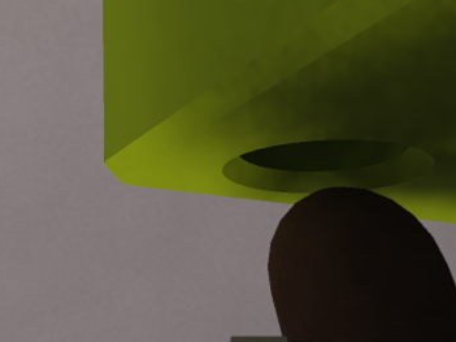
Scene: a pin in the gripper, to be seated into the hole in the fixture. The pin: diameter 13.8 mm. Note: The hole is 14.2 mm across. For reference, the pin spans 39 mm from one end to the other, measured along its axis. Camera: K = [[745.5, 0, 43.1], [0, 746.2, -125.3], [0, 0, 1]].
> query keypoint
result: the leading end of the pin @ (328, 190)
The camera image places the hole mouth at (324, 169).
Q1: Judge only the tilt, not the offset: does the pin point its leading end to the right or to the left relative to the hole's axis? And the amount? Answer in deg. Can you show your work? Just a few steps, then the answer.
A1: Leading end at (328, 190)
10 mm back along its center line: (372, 325)
If it were straight, that would be at (352, 326)
The difference has a component of 19.9 px to the right
At about 13.69 px/mm, that's 19.9 / 13.69 = 1.5 mm
Its tail end leans asin(1.5 / 10) = 9° that way, so its leading end points to the left
So: left, 9°

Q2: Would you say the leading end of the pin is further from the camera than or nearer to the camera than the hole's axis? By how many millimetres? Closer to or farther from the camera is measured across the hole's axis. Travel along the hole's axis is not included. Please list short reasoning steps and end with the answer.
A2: Leading end at (328, 190), hole at (324, 169)
Gap along the axis ≈ 1.7 mm
Pushed straight in, it lands at (324, 169)
Its miss has a component of 0.4 px further from the camera
Scale that way ≈ 3.04 px/mm
Offset = 0.4 / 3.04 = 0.1 mm
So: further, 0.1 mm
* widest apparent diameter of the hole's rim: 172 px
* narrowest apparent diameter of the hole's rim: 43 px
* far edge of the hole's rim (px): (328, 189)
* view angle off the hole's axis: 76°
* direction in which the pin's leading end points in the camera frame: [-0.12, -0.80, 0.58]
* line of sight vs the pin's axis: 80°
